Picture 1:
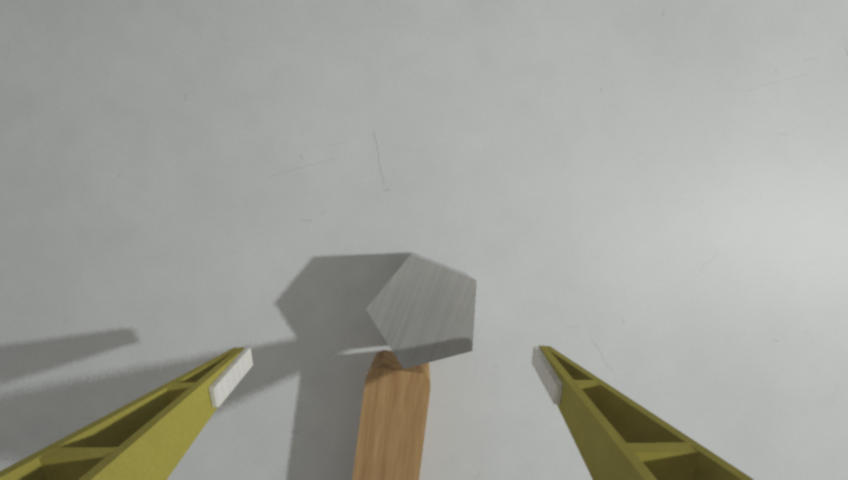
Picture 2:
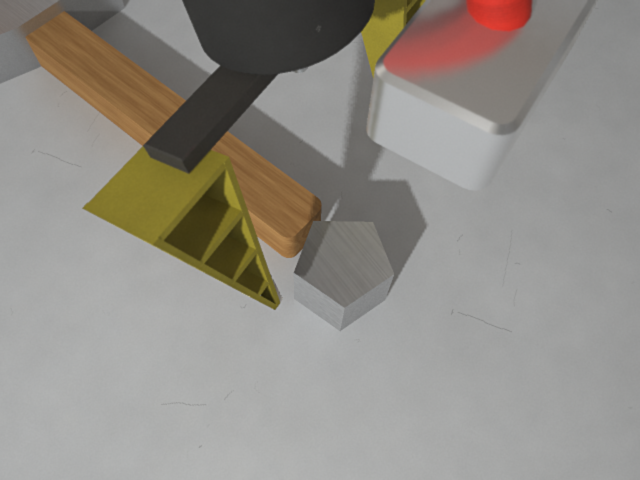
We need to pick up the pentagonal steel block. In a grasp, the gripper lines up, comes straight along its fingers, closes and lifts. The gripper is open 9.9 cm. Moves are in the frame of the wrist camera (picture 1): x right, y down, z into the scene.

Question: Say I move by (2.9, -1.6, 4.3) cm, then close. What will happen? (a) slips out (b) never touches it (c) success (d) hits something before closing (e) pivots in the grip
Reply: c

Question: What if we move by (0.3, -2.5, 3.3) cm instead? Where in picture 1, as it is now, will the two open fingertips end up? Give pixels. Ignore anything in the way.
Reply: (298, 275) and (515, 274)

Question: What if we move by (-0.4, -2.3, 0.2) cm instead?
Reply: (243, 288) and (517, 287)
